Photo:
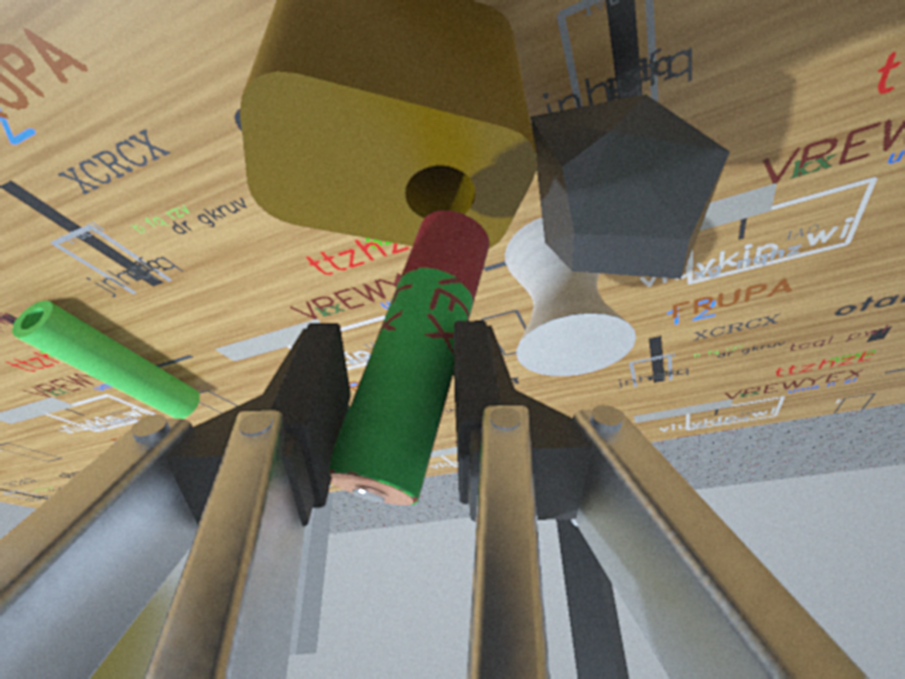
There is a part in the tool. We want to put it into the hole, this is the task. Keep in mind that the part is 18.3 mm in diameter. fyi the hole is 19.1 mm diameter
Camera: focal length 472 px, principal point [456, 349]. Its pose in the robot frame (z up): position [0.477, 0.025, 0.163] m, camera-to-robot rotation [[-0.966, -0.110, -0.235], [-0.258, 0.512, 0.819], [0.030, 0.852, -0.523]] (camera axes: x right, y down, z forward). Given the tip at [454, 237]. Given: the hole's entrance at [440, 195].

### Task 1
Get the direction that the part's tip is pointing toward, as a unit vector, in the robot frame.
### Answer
[-0.25, -0.09, -0.96]
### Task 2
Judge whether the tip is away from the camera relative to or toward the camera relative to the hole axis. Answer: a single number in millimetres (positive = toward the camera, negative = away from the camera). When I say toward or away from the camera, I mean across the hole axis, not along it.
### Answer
0
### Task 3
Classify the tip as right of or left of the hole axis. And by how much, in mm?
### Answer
3 mm right
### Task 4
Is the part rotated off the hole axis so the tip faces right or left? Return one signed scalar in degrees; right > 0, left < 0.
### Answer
16
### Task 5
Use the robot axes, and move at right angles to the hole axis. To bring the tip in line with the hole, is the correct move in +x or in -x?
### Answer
+x
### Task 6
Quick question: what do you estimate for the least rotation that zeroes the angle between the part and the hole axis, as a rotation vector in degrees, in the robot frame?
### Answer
[5, -15, 0]
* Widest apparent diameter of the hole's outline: 71 px
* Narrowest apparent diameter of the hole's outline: 57 px
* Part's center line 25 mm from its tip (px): [428, 317]
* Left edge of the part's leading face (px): [420, 231]
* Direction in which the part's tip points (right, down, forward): [0.24, -0.84, 0.49]
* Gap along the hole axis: 16 mm
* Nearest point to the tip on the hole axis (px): [441, 237]
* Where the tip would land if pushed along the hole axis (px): [453, 195]
